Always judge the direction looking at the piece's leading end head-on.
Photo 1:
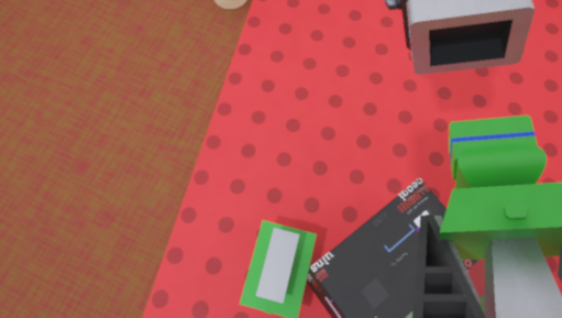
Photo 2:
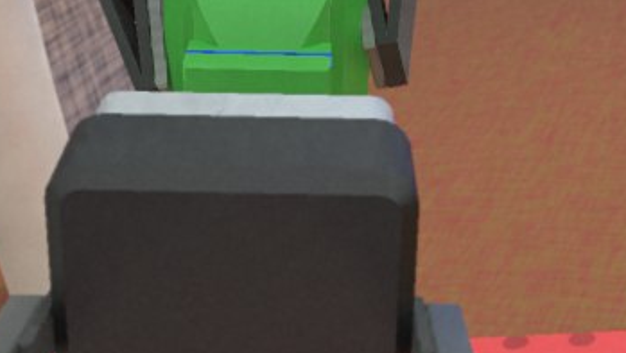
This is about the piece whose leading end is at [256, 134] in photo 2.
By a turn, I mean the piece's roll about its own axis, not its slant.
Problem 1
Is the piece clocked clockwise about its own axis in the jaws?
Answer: yes
